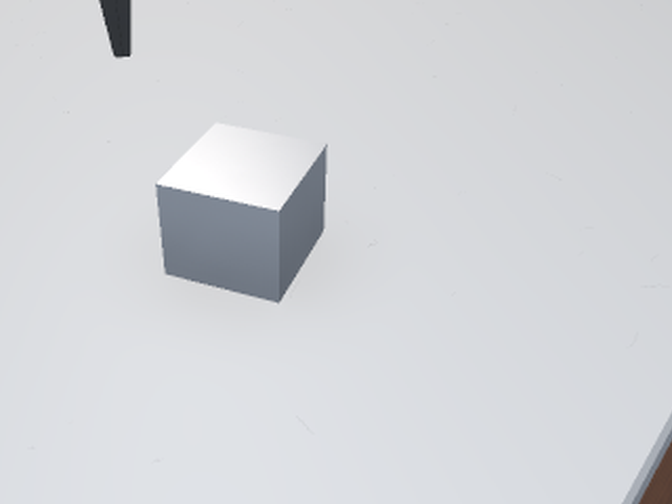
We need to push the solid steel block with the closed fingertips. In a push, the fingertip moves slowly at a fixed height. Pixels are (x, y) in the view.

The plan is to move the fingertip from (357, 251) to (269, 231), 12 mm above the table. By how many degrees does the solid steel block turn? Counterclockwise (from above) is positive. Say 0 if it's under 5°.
0
